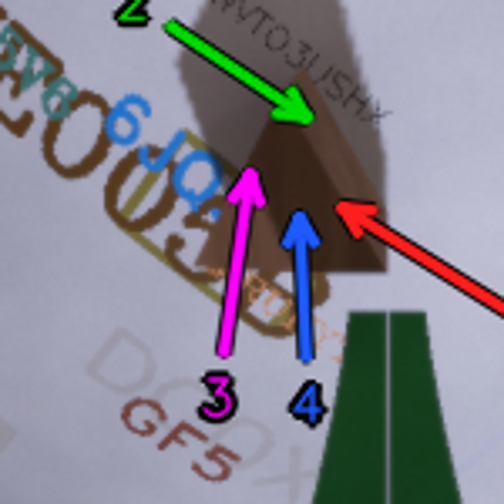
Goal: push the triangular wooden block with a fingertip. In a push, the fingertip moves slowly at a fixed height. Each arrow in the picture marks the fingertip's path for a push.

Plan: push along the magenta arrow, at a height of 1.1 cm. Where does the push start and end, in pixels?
From [223, 352] to [250, 174]

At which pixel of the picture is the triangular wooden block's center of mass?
[297, 187]

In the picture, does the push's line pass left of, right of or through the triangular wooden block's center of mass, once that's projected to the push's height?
Left of it

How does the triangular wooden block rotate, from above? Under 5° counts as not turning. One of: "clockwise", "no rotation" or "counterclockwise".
clockwise
